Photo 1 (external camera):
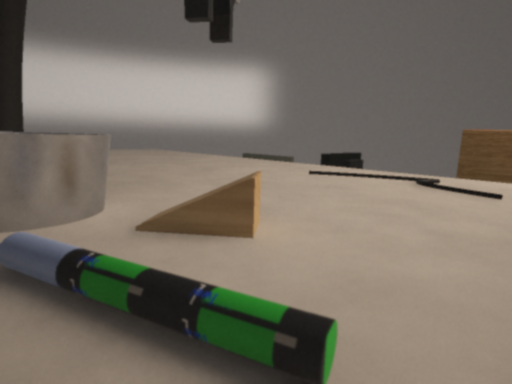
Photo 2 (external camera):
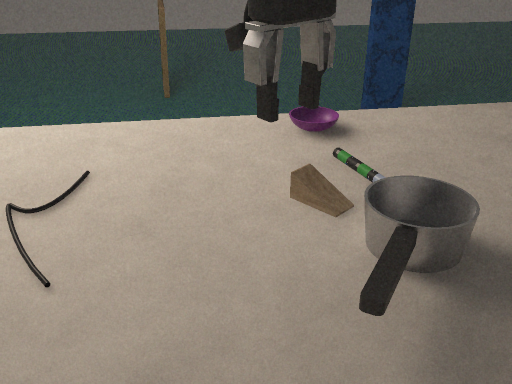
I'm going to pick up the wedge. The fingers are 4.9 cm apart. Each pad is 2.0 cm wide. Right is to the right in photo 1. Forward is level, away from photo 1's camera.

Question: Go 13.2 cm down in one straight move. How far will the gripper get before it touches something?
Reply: All the way
